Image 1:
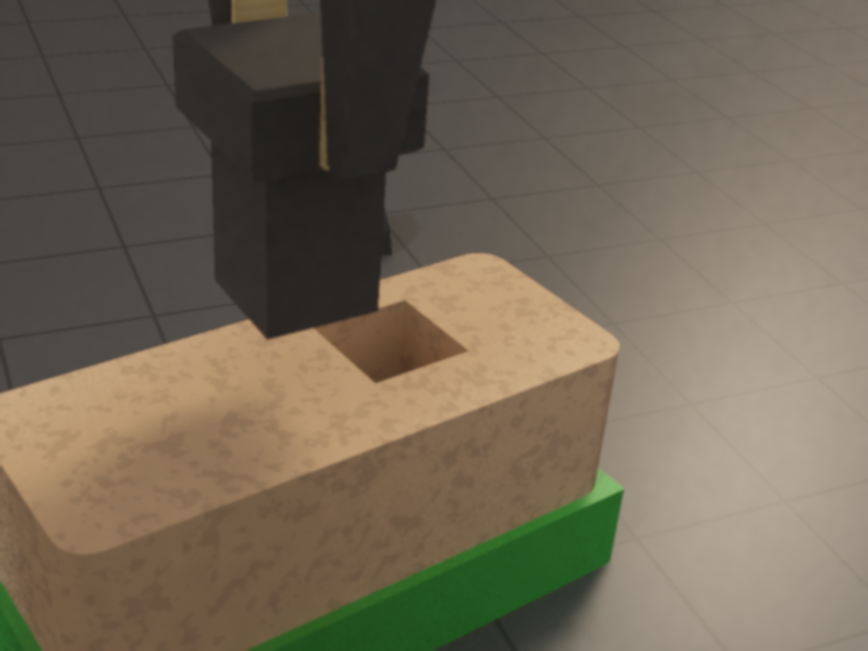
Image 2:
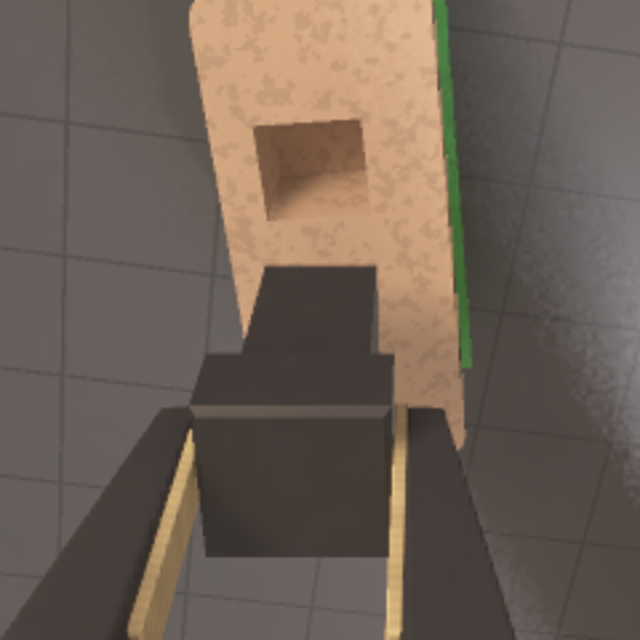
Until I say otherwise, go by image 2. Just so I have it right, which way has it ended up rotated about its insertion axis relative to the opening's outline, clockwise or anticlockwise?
Clockwise

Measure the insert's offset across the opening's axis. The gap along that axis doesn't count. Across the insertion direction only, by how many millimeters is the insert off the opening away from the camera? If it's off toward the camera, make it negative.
+17 mm

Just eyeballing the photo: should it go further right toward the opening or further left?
It should go further left.

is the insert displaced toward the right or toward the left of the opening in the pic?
toward the right
